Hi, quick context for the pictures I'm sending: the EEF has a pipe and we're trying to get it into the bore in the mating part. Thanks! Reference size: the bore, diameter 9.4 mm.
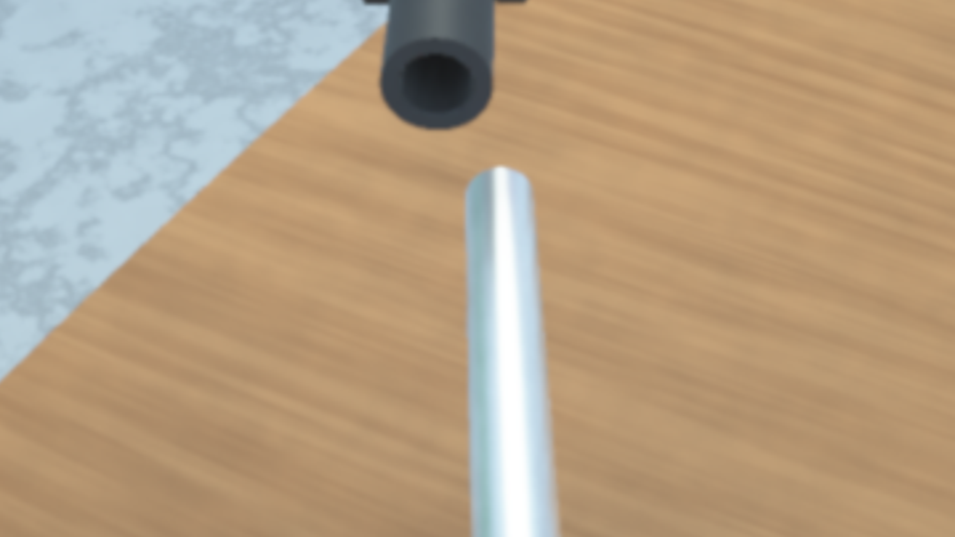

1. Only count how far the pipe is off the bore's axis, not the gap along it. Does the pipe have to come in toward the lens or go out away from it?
in
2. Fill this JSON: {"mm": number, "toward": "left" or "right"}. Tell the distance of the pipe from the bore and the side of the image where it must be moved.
{"mm": 8.8, "toward": "left"}
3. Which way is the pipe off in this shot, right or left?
It's off to the right.
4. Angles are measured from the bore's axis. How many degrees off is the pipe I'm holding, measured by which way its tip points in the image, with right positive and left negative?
-2°
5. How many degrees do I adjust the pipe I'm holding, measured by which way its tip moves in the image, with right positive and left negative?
2°
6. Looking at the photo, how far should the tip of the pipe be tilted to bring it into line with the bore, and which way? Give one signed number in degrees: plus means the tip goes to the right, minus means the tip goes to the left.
2°
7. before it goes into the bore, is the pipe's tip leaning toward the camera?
no
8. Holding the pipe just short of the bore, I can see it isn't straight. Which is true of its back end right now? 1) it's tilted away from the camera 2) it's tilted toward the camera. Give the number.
2
